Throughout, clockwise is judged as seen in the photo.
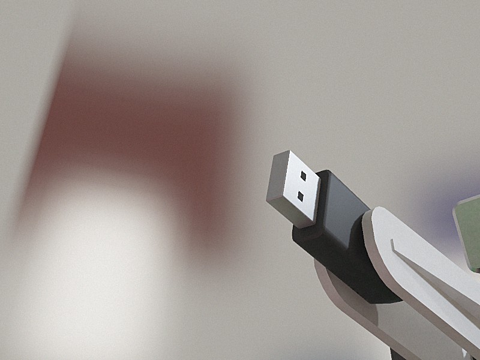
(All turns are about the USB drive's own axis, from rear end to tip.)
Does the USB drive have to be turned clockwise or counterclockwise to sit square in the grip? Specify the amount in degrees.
10 degrees counterclockwise
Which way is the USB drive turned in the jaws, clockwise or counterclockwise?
clockwise
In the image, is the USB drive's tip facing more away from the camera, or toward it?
toward
